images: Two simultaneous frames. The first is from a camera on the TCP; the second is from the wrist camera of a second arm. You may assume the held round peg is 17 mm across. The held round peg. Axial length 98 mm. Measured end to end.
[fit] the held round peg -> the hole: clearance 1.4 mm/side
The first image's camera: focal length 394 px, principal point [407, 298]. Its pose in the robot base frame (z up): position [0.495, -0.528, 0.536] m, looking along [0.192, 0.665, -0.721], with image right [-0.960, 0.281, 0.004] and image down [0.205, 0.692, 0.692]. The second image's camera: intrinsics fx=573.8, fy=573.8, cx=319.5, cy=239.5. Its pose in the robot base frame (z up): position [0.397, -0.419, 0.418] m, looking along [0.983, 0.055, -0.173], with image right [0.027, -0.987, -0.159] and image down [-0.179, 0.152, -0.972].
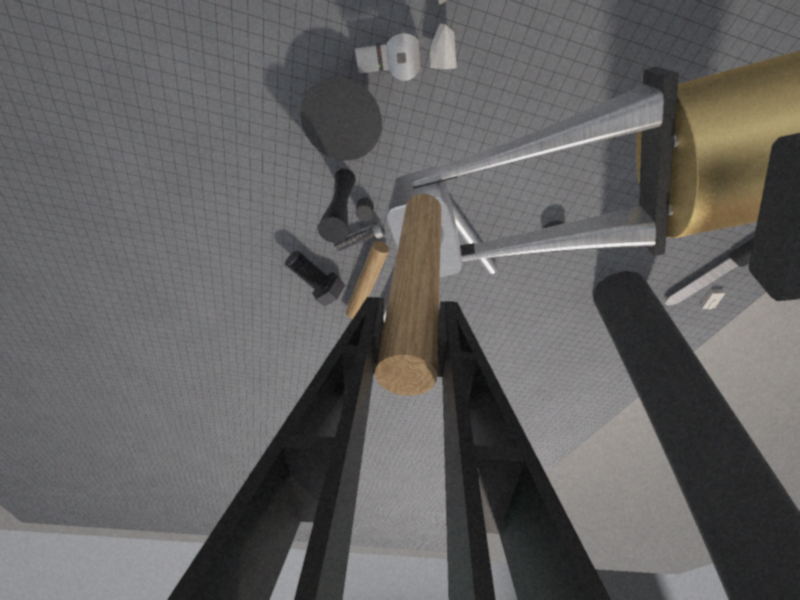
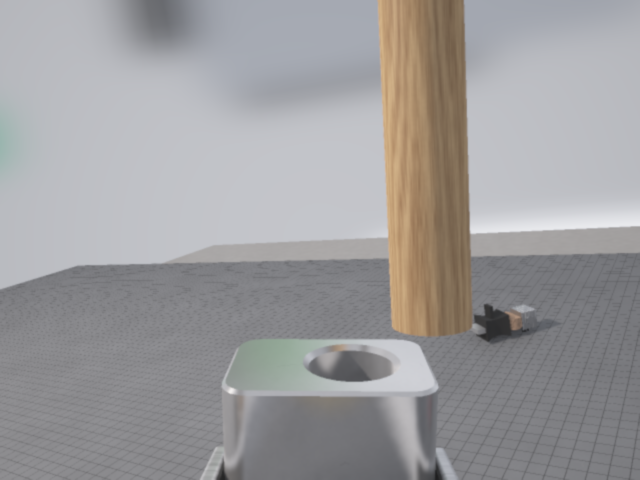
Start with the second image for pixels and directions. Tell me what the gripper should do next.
Tilt the held round peg's tail end 4° right and 3° to the near side, pivoting on its leading end. Shift the held round peg 17 mm left and 3 mm to the far side. Then guide it straight in.
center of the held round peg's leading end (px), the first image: [423, 210]
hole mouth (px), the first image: [422, 235]
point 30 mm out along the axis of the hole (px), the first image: [421, 264]
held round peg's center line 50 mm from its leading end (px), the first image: [416, 273]
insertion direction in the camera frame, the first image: [0.04, -0.57, 0.82]
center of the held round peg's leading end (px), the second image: [431, 324]
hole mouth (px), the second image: [351, 361]
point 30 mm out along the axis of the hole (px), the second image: [352, 230]
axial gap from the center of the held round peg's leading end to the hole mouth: 11 mm
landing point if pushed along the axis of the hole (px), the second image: [430, 371]
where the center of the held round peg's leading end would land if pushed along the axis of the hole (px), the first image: [423, 202]

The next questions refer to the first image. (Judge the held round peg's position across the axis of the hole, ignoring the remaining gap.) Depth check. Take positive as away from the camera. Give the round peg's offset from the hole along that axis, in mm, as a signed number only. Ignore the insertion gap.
-18

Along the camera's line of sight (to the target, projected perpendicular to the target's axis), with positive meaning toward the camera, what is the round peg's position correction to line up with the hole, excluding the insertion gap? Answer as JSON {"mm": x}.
{"mm": -18}
